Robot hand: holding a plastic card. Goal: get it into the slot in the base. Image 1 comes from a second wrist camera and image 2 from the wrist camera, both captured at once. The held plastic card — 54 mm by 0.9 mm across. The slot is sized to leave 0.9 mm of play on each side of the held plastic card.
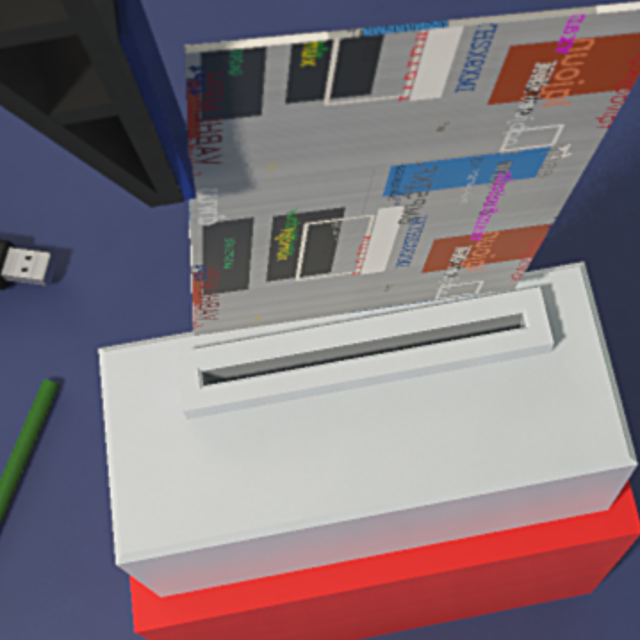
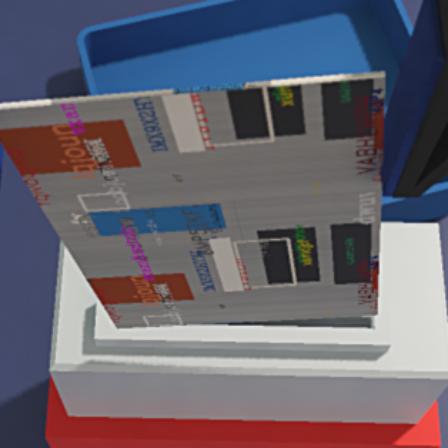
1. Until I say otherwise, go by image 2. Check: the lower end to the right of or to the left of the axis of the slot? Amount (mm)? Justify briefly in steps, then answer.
Lower end at (245, 320), slot at (242, 318)
Gap along the axis ≈ 9.1 mm
Pushed straight in, it lands at (243, 334)
Its miss has a component of 2.6 px right
Scale that way ≈ 4.65 px/mm
Offset = 2.6 / 4.65 = 0.6 mm
Final answer: right, 0.6 mm

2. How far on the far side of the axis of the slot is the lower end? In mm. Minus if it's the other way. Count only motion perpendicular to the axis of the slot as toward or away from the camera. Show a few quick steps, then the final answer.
Image 2: lower end at (245, 320), slot at (242, 318)
Image 1: lower end at (358, 309), slot at (365, 347)
Let g be the gap along the axis, d the offset away from image 2's camera, and s the offset to the right in image 2
s ≈ 0.6 mm
In image 2 it looks -0.3 mm out along the axis: 0.34 g + 0.94 d = -0.3
In image 1 it looks 6.3 mm out along the axis: 0.31 g - 0.95 d + 0.09 s = 6.3
Solving: g = 9.1 mm, d = -3.6 mm
Final answer: -3.6

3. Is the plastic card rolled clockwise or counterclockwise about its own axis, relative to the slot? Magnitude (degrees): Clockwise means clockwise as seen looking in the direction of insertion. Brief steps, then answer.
Across its lower end, its midline runs from (123, 326) to (370, 313)
Matched to the slot, that would run from (123, 324) to (370, 316)
So it's rolled about 1° counterclockwise
Final answer: counterclockwise, 1°

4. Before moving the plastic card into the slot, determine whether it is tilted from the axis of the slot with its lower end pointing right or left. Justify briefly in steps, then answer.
Lower end at (245, 320)
50 mm back along its center line: (213, 212)
If it were straight, that would be at (259, 215)
The difference has a component of 46.7 px left
At about 6.15 px/mm, that's 46.7 / 6.15 = 7.6 mm
Its back end leans asin(7.6 / 50) = 9° that way, so its lower end points right
Final answer: right
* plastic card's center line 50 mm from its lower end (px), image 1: (398, 175)
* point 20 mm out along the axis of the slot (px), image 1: (359, 307)
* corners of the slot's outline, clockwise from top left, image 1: (201, 370), (523, 311), (526, 326), (202, 385)
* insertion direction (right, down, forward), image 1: [0.00, 0.44, 0.90]
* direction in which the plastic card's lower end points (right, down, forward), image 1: [-0.15, 0.45, 0.88]
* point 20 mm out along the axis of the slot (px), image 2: (247, 284)
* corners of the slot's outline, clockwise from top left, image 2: (114, 310), (371, 315), (372, 327), (113, 322)
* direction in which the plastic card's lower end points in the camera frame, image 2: [0.15, 0.45, 0.88]
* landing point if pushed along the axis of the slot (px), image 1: (361, 327)

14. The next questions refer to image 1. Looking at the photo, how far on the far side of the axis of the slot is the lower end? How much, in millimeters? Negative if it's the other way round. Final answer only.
3.7

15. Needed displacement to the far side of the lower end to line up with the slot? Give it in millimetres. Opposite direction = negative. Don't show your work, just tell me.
-3.7
